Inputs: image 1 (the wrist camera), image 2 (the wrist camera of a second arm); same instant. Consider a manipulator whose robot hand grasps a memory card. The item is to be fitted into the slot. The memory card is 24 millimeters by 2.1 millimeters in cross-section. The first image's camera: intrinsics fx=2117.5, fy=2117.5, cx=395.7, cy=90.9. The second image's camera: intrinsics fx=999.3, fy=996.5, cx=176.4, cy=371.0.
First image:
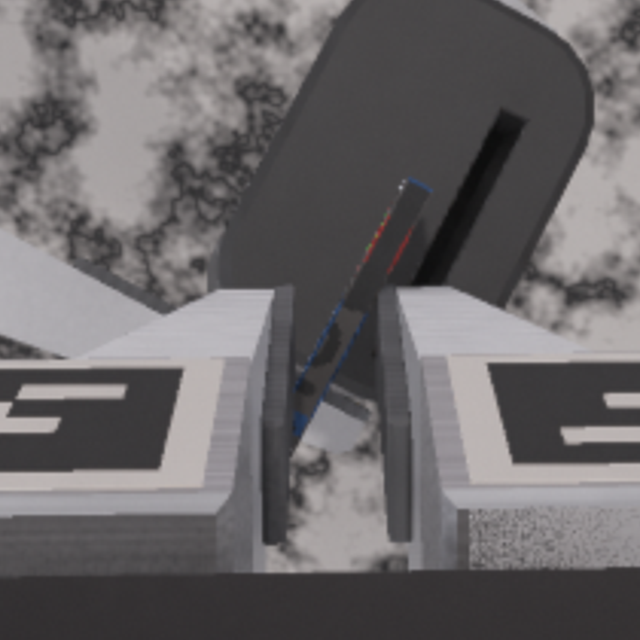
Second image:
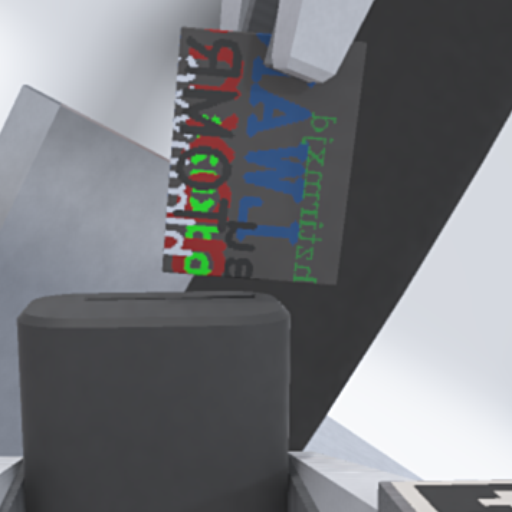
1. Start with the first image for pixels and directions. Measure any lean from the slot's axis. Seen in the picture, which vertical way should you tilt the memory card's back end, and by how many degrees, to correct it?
Up, 3°
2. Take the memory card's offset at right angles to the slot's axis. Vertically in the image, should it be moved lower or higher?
Higher
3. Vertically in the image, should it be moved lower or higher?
Higher
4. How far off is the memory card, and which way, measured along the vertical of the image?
7.1 mm toward the bottom
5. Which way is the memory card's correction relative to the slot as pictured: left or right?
Right
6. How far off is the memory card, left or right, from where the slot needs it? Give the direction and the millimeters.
9.6 mm left
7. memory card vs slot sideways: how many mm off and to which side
9.6 mm, left
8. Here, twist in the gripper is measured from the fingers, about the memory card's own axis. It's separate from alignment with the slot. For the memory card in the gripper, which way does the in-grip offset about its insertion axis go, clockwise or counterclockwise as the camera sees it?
clockwise
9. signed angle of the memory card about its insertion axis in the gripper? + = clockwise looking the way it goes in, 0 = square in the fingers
+29°
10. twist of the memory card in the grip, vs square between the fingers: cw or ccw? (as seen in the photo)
cw
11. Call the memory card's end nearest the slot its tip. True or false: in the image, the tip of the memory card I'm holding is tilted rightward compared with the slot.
True
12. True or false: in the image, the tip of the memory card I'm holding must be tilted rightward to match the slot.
False
